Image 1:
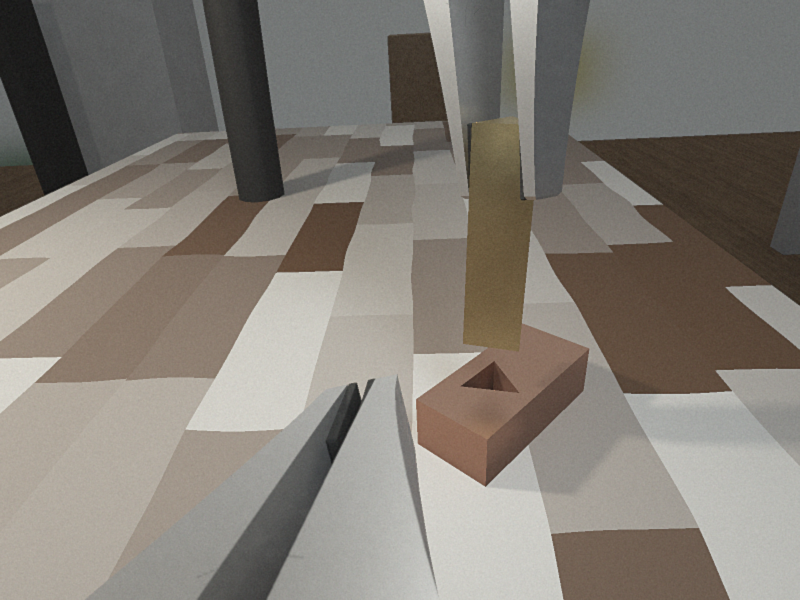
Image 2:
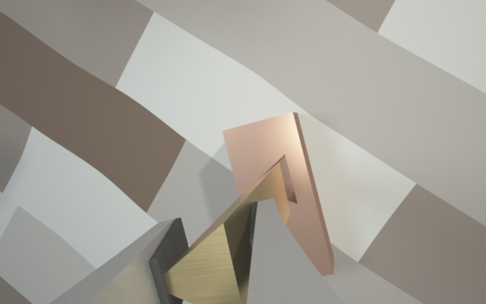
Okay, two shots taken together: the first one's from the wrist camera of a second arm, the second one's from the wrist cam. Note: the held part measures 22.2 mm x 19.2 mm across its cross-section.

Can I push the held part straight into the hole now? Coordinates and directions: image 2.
Not yet. Tilt the held part's rear end 2 degrees up in the image, pivoting on its tip. Turn it 3 degrees counterclockwise, as seen from its rear end. Then push it straight in.

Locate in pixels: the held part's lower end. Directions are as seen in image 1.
(492, 339)

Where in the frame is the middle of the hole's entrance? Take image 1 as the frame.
(491, 379)

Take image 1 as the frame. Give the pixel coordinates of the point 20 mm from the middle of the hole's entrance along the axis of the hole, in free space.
(492, 339)

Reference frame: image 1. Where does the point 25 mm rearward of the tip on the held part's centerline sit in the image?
(496, 283)

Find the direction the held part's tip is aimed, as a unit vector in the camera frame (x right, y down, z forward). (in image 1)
[0.02, 0.90, 0.44]

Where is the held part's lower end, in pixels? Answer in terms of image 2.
(270, 189)

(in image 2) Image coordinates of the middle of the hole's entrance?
(277, 182)

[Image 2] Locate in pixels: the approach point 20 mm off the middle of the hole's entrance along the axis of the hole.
(270, 189)

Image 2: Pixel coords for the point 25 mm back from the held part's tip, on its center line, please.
(259, 204)

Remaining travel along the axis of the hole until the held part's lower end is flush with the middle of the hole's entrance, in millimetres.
20 mm

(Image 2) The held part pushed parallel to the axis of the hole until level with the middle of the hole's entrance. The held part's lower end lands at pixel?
(277, 182)

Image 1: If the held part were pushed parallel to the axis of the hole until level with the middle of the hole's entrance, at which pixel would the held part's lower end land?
(491, 379)

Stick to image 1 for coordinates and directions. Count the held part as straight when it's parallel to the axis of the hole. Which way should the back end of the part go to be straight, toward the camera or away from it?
Toward the camera, by 2°.

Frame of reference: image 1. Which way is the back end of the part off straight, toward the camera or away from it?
Away from the camera, by 2°.
